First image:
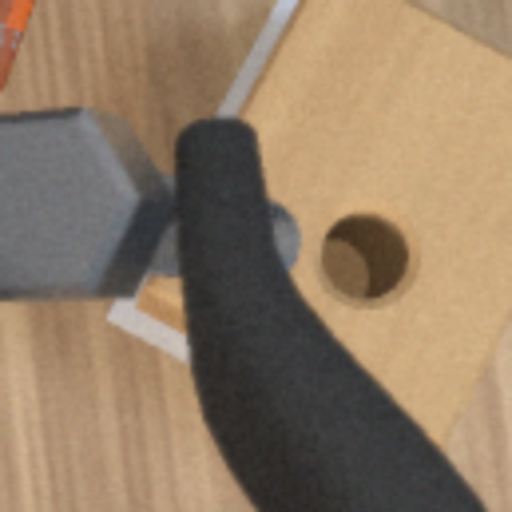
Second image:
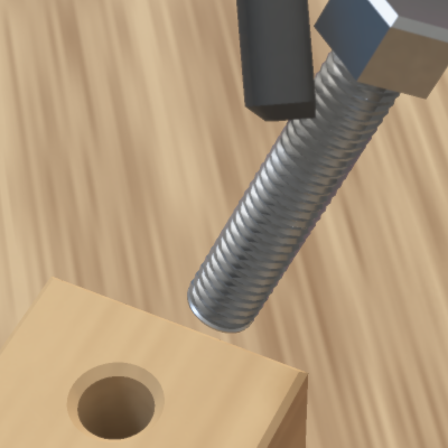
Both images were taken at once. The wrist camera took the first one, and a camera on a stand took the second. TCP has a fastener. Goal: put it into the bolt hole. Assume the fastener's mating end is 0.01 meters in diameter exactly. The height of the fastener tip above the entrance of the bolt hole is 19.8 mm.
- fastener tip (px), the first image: [260, 241]
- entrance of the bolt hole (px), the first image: [366, 254]
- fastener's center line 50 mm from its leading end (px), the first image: [79, 211]
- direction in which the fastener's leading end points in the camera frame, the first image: [0.35, 0.01, 0.94]
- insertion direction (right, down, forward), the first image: [-0.05, 0.05, 1.00]
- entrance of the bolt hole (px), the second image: [115, 401]
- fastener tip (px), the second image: [219, 305]
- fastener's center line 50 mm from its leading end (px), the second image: [384, 42]
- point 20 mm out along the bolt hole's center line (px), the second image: [108, 312]
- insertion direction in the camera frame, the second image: [-0.01, 0.69, 0.72]
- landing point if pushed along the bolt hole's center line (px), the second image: [220, 393]
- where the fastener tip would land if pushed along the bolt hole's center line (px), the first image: [246, 258]

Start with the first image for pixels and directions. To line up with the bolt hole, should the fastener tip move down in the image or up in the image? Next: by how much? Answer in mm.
up, 1 mm

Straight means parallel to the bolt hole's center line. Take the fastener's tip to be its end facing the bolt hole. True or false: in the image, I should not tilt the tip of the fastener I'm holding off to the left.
False

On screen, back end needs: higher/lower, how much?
Higher, 2°

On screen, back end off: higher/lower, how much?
Lower, 2°

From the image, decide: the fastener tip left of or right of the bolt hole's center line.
left

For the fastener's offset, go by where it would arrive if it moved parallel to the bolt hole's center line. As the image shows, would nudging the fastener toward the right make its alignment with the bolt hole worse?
No
